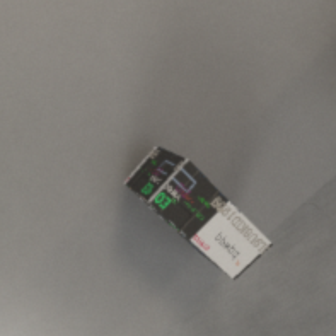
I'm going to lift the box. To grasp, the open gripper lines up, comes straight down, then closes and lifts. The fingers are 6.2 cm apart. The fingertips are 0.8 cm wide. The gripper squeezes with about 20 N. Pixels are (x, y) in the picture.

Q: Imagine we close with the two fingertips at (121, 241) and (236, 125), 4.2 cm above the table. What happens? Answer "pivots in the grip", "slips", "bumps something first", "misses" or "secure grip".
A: misses
